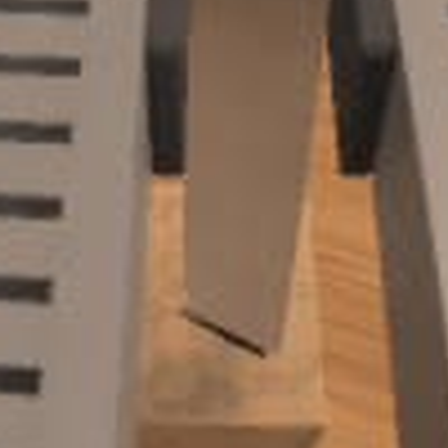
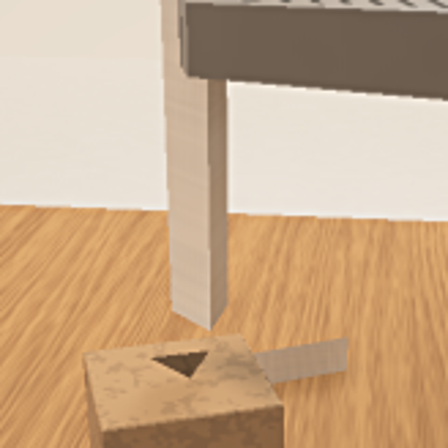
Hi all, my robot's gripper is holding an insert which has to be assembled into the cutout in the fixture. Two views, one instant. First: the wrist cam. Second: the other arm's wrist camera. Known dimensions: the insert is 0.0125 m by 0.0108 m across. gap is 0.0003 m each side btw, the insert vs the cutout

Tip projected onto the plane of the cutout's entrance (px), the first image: (237, 347)
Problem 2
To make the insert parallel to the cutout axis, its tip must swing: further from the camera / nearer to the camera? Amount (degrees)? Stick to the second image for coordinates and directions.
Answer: Nearer, 4°
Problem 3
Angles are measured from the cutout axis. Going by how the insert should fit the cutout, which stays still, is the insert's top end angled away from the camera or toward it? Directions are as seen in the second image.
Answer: The top end is angled 4 degrees toward the camera.
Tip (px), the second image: (203, 314)
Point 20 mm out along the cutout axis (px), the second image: (180, 276)
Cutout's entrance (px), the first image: (234, 313)
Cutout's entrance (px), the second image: (183, 362)
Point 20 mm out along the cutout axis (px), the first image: (253, 234)
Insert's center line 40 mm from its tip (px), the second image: (200, 134)
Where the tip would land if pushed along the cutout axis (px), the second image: (204, 358)
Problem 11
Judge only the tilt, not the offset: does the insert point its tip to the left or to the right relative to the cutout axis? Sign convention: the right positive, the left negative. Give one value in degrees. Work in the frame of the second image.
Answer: 0
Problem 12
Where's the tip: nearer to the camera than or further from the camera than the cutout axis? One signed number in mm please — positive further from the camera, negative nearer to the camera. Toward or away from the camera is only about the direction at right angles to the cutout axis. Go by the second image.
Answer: 1.2
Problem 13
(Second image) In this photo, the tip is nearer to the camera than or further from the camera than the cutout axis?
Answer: Further
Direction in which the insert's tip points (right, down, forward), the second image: [-0.01, 0.88, 0.47]
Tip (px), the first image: (247, 310)
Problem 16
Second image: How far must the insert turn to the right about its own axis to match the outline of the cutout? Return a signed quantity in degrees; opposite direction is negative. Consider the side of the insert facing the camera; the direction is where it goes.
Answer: 1
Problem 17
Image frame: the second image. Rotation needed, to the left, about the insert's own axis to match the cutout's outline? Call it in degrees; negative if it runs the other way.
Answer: -1
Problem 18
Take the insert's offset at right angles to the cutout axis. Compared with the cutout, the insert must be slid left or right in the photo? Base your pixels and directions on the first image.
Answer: Left
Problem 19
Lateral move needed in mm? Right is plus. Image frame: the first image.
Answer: -1.4 mm
